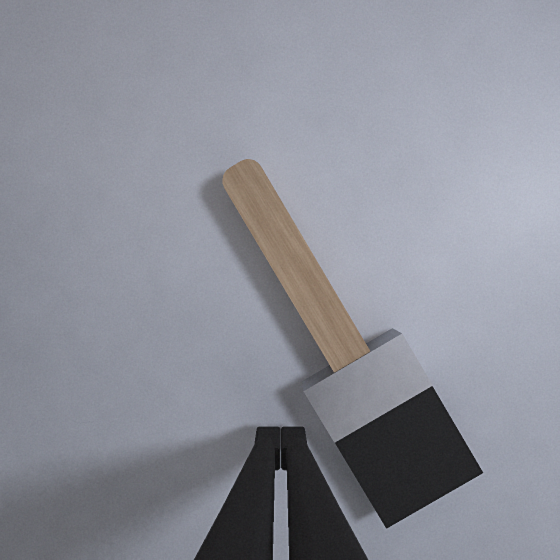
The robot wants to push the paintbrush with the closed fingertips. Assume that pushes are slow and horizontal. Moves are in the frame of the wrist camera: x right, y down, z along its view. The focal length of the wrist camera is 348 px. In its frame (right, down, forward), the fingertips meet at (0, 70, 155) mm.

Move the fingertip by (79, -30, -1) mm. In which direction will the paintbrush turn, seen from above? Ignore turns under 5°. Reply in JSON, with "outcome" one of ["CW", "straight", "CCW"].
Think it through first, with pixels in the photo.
The push goes from (280, 436) to (458, 370).
In the photo, it goes mostly right.
The center of mass is at (353, 365).
The push's line passes below the center of mass.
Pushing right, below the center of mass, turns it counterclockwise.
Answer: {"outcome": "CCW"}

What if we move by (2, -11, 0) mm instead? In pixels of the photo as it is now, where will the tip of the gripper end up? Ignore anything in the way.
(285, 411)
